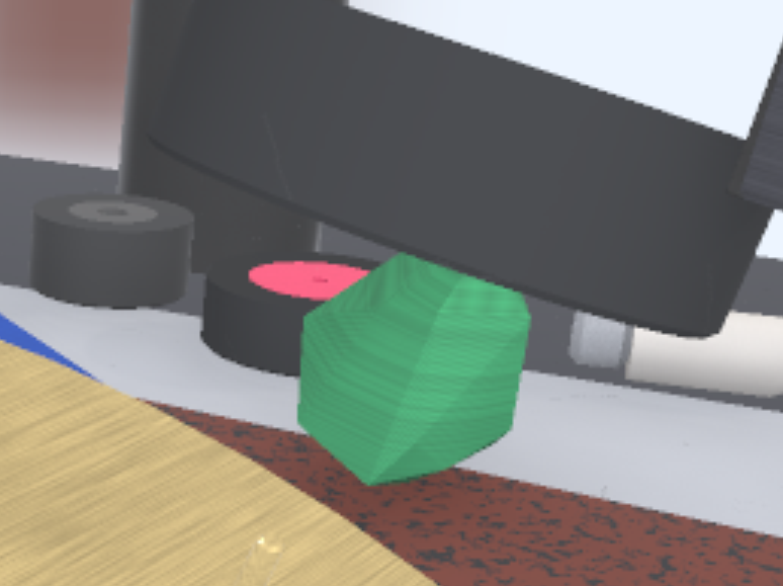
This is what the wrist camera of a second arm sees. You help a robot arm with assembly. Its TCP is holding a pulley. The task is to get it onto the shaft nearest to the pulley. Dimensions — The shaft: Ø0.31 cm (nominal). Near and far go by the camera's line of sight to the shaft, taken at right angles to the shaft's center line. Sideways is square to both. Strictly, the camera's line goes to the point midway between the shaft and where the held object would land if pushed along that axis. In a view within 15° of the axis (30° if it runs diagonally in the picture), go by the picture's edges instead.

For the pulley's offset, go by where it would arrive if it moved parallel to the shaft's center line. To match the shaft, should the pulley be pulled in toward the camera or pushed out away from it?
Pulled in
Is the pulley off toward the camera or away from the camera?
away from the camera
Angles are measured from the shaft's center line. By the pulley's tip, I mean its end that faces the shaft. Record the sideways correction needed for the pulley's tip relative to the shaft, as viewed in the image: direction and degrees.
Left, 5°
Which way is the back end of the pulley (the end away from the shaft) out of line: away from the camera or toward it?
Away from the camera
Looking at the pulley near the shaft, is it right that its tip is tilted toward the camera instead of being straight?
Yes
